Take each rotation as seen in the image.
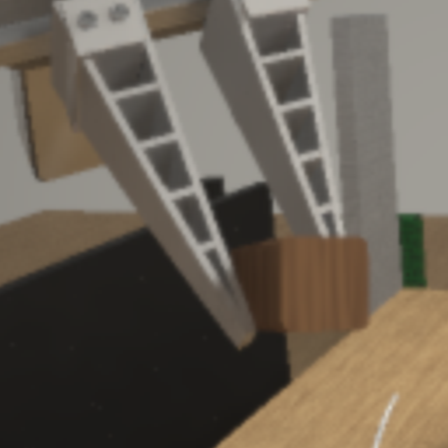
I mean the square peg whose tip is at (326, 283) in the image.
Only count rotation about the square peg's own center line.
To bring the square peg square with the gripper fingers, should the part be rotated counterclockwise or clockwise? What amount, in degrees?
counterclockwise, 18°

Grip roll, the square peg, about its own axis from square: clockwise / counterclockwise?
clockwise
